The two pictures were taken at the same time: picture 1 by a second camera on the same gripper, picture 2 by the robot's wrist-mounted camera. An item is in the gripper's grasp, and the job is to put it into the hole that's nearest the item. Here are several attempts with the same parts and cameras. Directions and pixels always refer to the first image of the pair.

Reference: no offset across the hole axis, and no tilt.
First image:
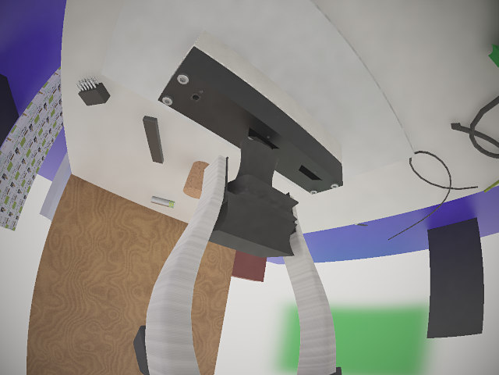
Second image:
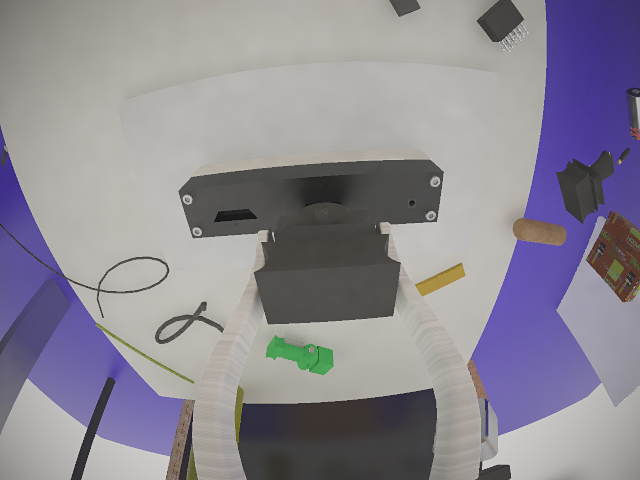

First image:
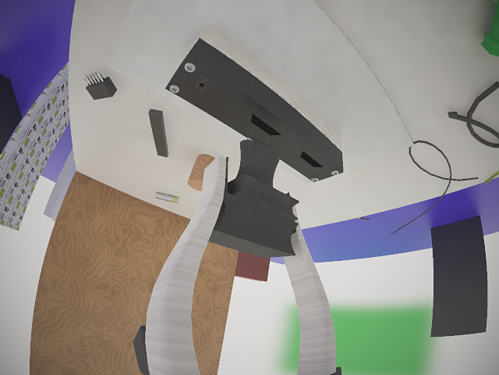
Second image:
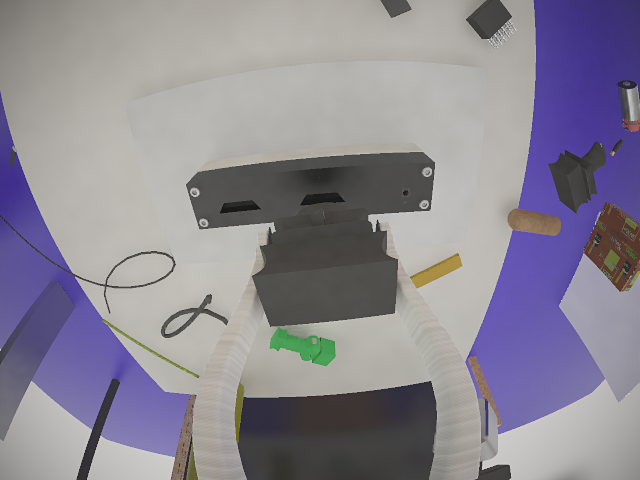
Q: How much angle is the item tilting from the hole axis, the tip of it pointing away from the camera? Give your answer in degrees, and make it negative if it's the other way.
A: 0
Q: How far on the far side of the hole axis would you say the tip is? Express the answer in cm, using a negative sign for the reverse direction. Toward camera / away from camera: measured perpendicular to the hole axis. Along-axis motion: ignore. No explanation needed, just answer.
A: 0.0
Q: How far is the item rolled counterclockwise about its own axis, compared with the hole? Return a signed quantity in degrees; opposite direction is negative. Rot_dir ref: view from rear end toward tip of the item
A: +3
